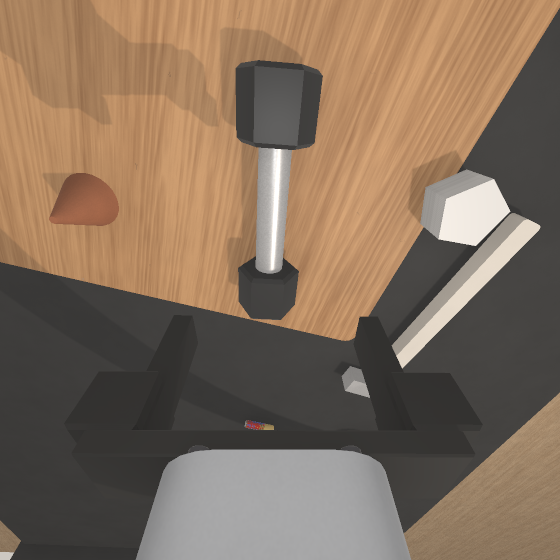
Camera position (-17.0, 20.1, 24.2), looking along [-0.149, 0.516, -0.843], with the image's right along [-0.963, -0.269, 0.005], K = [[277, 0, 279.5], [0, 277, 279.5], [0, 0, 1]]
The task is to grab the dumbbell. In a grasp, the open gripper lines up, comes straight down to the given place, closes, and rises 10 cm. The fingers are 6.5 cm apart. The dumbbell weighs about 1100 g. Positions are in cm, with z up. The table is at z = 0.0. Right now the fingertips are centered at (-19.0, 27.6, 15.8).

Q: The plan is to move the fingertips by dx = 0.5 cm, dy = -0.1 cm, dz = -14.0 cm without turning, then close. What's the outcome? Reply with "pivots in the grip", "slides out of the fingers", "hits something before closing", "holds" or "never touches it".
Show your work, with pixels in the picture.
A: Open fingertips: (232, 210) and (311, 211)
Their height above the table: 1.8 cm
Way in: clear.
The fingers overlap it by 1.8 cm from their tips.
Width at the pads: 2.4 cm
Once gripped, the pads press on it head-on.
Weight: about 1100 g
Center of mass: (271, 212), 0.0 cm horizontally from the middle of where it's gripped
The pads can hold that.
Answer: holds

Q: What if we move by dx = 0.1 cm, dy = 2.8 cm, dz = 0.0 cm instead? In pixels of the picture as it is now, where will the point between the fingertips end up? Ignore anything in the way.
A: (257, 373)

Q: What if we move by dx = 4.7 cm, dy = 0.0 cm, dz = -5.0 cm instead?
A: (190, 247)

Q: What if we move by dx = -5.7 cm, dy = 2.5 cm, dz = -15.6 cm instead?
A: (328, 248)

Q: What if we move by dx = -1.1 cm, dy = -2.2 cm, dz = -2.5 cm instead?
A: (312, 259)

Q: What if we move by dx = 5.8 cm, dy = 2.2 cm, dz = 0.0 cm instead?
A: (127, 340)

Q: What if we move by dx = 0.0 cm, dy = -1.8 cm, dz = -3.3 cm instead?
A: (286, 254)

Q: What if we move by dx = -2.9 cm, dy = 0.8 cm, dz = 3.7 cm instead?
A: (354, 445)

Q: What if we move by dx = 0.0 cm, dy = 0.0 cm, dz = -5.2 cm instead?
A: (276, 266)
